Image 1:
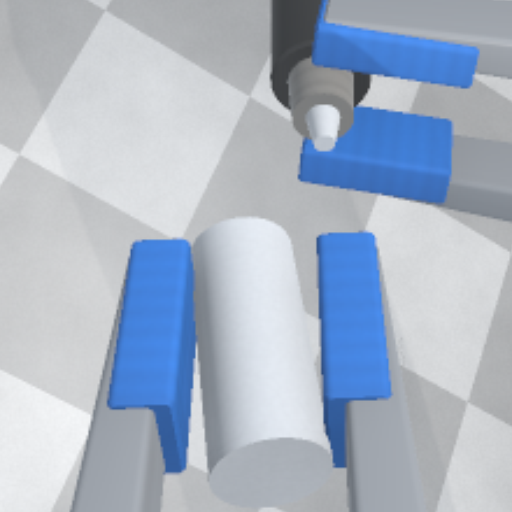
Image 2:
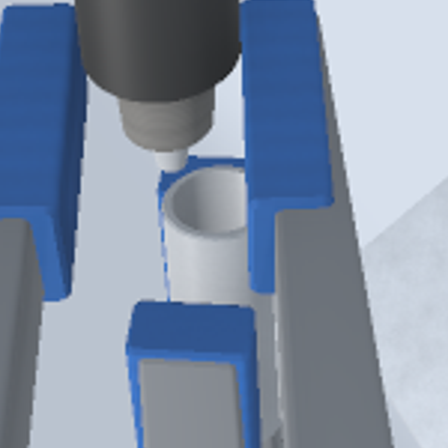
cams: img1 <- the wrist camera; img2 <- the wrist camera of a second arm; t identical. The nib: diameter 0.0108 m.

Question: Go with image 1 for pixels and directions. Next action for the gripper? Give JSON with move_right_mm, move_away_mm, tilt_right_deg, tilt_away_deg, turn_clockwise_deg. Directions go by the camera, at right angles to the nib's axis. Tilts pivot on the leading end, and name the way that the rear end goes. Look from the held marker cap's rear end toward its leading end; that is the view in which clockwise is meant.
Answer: {"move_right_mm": 12.2, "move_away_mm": -3.3, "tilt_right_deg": -8, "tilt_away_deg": -1, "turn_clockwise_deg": 0}
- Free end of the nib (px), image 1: (324, 143)
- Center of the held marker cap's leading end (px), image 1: (240, 251)
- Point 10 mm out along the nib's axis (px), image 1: (327, 190)
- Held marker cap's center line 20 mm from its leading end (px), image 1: (257, 375)
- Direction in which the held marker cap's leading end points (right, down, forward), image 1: [-0.15, -0.60, 0.79]
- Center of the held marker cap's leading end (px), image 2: (218, 200)
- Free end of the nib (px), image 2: (171, 161)
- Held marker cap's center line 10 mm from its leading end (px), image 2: (223, 265)
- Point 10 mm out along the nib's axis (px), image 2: (177, 227)
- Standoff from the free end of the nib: 18 mm
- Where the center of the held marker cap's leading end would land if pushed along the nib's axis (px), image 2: (211, 84)
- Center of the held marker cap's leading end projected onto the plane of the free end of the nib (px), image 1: (244, 160)

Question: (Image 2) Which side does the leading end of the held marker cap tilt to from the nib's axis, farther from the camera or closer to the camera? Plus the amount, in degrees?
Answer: 8° farther
